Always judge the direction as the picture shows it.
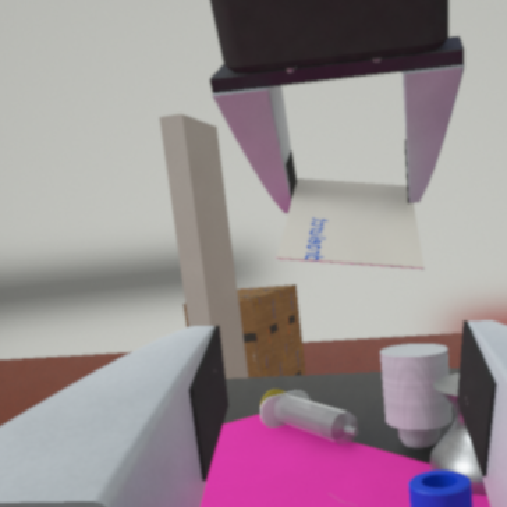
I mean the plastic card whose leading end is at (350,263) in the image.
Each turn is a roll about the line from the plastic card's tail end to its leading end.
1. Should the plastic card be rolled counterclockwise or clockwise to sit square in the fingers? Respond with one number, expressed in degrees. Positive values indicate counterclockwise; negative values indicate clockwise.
+10
